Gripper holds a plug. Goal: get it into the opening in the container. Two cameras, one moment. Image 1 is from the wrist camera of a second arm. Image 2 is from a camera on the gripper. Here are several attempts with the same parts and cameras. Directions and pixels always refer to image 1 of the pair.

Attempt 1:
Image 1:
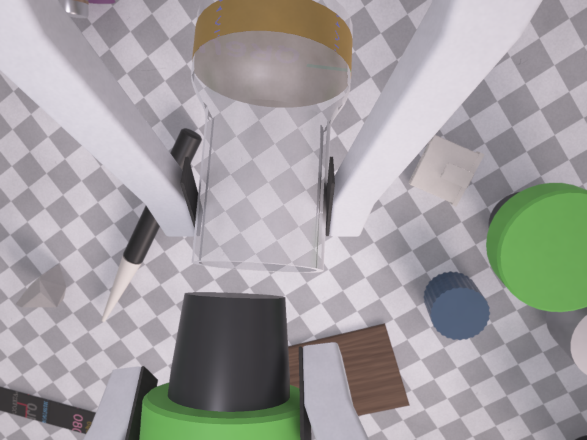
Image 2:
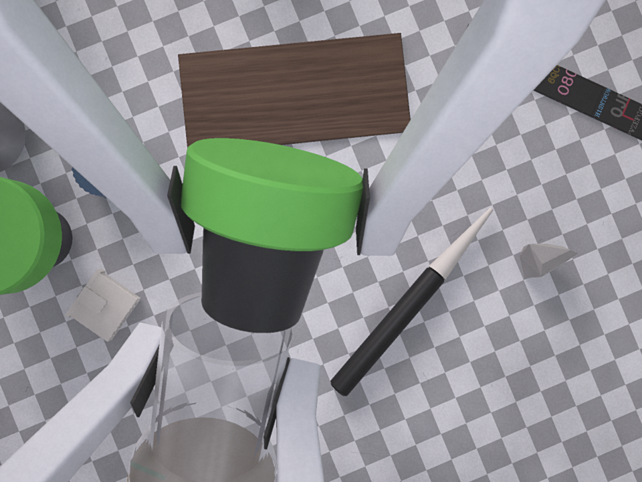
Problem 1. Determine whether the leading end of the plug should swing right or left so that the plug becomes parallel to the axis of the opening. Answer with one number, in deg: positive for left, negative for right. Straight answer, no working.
-1.1
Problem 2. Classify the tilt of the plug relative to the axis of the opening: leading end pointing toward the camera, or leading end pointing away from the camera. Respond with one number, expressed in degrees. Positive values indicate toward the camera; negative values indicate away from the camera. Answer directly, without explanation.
3.1

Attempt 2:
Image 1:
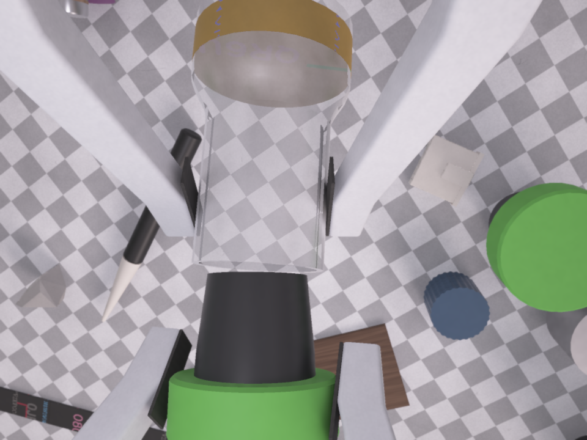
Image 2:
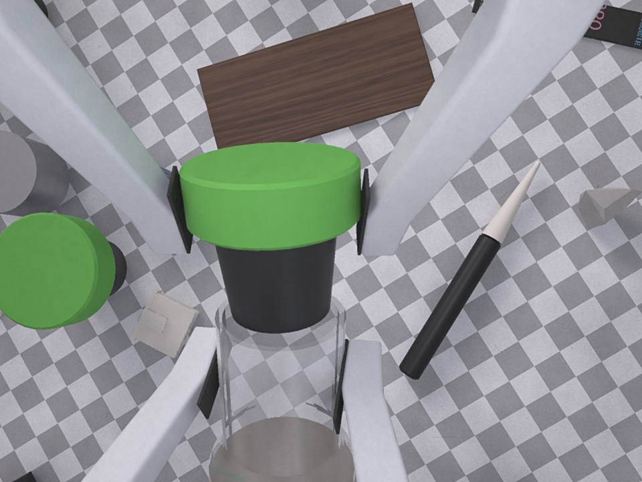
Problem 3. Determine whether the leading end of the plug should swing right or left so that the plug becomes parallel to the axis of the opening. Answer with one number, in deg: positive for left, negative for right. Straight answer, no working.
-2.8
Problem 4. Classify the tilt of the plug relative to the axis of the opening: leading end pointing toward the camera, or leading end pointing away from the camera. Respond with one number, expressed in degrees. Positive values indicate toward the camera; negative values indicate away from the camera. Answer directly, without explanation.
-0.7
